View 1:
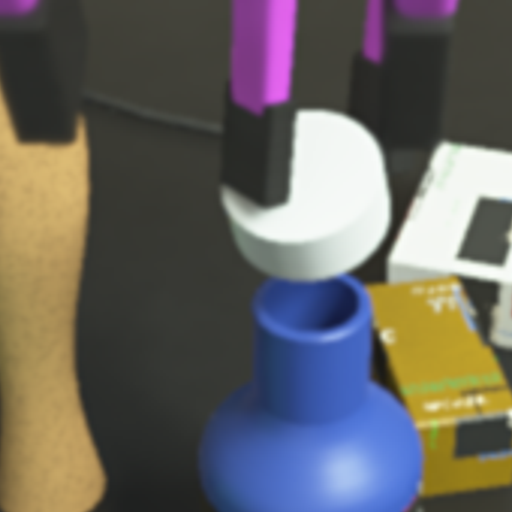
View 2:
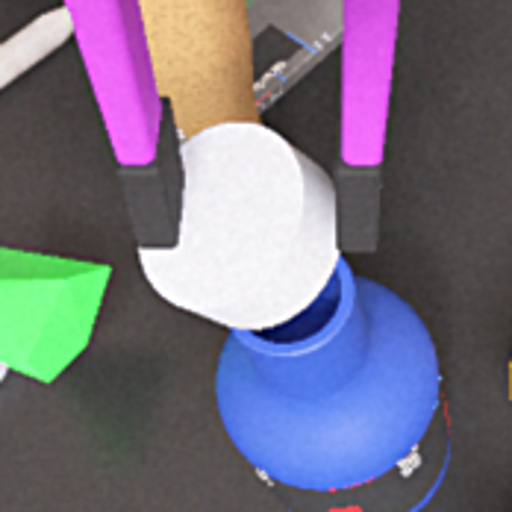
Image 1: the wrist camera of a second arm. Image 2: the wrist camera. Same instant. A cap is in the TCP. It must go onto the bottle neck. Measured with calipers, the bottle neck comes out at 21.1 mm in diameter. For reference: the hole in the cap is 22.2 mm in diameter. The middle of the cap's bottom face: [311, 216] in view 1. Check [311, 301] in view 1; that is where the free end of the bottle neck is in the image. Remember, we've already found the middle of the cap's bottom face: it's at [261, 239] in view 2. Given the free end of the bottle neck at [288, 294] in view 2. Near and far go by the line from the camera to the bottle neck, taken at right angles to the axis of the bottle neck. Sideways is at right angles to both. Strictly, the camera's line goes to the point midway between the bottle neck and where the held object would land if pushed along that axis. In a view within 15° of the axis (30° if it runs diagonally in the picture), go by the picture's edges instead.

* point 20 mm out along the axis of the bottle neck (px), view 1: [312, 207]
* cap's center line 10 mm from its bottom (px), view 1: [302, 180]
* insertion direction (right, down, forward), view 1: [0.01, 0.81, 0.59]
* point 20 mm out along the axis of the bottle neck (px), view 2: [260, 233]
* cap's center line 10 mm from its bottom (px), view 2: [223, 217]
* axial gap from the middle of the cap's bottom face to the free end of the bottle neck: 18 mm
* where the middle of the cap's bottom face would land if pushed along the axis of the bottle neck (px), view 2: [286, 294]
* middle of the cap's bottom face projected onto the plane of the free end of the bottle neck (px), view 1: [310, 302]
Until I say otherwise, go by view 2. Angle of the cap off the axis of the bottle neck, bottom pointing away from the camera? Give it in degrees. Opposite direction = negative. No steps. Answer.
0.7
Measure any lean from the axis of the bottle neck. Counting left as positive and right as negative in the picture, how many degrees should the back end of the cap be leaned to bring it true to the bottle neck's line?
-20.6°
